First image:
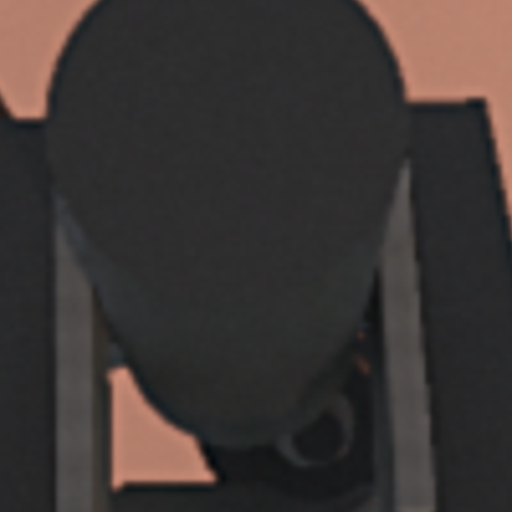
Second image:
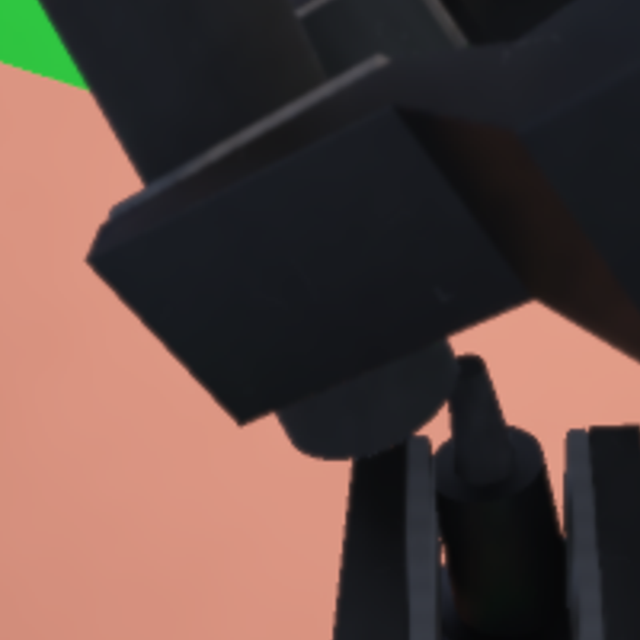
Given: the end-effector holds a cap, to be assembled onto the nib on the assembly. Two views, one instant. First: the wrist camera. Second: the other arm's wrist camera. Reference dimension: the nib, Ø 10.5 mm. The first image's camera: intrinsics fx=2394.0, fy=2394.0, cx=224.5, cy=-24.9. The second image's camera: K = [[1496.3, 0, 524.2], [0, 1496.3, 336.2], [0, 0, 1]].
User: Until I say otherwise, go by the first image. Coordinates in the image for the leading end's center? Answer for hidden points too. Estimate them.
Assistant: x=238, y=328

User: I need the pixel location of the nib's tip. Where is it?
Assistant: x=318, y=437

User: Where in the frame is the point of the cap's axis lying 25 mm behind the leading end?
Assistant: x=234, y=250

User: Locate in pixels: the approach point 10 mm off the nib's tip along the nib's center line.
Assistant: x=324, y=451

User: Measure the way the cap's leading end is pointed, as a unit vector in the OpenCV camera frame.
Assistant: [0.01, 0.29, 0.96]

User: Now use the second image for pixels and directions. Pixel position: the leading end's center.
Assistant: x=373, y=398

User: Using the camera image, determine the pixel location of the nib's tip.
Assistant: x=465, y=366

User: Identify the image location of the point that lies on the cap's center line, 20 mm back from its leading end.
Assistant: x=259, y=177

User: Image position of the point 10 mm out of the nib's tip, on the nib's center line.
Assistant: x=442, y=259

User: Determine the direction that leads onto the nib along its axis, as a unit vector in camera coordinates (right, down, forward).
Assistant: [0.14, 0.79, 0.59]

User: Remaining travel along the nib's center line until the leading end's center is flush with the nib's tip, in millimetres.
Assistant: 1.3 mm

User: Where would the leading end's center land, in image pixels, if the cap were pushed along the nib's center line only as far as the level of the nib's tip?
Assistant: x=377, y=412

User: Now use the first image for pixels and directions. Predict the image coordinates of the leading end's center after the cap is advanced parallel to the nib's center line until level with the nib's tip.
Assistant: x=238, y=328

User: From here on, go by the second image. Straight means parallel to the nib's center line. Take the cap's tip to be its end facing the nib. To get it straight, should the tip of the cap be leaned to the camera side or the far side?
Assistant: Lean it 2° to the far side.

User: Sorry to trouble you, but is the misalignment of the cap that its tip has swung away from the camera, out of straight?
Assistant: No

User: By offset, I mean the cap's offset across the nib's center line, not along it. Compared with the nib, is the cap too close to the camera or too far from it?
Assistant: Too close

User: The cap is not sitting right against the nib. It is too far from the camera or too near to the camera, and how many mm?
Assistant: Too near to the camera, by 3.0 mm.

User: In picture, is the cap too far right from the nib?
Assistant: No

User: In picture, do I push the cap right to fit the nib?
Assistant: Yes

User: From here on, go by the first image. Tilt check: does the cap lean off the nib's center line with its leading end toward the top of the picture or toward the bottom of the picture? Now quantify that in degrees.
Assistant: 11° down

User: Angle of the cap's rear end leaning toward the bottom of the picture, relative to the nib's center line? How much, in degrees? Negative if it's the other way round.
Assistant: -11

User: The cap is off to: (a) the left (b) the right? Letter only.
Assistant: a

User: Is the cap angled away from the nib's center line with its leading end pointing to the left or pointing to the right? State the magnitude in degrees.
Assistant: 1° right

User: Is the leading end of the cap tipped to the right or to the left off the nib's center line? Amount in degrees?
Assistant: 1° right
